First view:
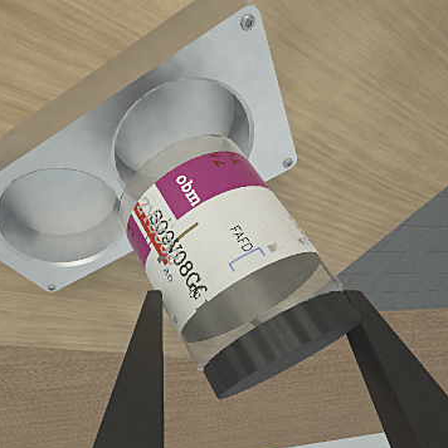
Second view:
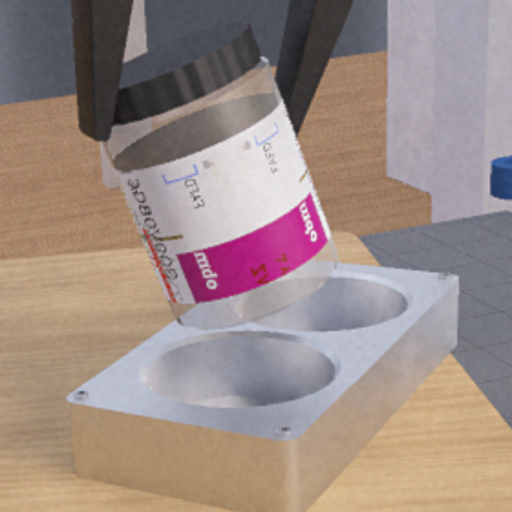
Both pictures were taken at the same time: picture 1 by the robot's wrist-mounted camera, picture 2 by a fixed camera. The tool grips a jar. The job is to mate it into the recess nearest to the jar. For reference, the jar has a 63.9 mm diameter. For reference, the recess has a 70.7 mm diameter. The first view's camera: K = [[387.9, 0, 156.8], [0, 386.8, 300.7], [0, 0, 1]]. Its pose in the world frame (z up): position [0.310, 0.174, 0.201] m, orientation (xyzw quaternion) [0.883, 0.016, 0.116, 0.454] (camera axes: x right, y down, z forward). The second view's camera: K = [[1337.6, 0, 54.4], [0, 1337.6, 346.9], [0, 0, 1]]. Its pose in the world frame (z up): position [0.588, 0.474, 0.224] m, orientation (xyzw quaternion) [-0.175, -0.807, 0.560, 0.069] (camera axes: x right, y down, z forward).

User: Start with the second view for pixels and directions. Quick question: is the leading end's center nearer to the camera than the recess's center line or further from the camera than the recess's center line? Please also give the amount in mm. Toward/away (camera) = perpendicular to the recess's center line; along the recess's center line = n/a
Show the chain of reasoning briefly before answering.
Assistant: The second view: leading end at [256, 290], recess at [238, 366]
The first view: leading end at [178, 190], recess at [183, 153]
Let g be the gap along the axis, d the offset away from the second view's camera, and s the offset to the right in the second view
s ≈ 7.4 mm
In the second view it looks 27.9 mm out along the axis: 0.92 g + 0.38 d = 27.9
In the first view it looks -8.2 mm across the axis (right is positive): -0.84 d - 0.54 s = -8.2
Solving: g = 28.3 mm, d = 5.0 mm
Answer: 5.0 mm further
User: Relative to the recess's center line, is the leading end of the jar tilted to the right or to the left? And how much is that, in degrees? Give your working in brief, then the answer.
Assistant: Leading end at [256, 290]
50 mm back along its center line: [208, 167]
If it were straight, that would be at [252, 157]
The difference has a component of 43.9 px to the left
At about 2.83 px/mm, that's 43.9 / 2.83 = 15.5 mm
Its rear end leans asin(15.5 / 50) = 18° that way, so its leading end points to the right
Answer: 18° right
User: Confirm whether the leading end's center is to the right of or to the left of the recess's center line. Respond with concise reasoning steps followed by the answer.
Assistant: Leading end at [256, 290], recess at [238, 366]
Gap along the axis ≈ 28.2 mm
Pushed straight in, it lands at [258, 360]
Its miss has a component of 20.1 px to the right
Scale that way ≈ 2.69 px/mm
Offset = 20.1 / 2.69 = 7.5 mm
Answer: Right
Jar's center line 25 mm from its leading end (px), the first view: [204, 230]
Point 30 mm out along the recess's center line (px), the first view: [198, 190]
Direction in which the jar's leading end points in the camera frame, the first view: [-0.44, -0.82, 0.37]
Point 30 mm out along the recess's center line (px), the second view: [236, 290]
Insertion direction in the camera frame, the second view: [0.08, 0.93, 0.36]
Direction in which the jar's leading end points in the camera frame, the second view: [0.39, 0.87, 0.32]
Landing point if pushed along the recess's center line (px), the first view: [166, 154]
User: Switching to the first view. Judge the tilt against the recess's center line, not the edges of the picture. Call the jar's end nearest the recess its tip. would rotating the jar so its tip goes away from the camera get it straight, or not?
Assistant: yes
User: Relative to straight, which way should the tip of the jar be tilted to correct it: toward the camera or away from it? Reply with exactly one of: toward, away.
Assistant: away
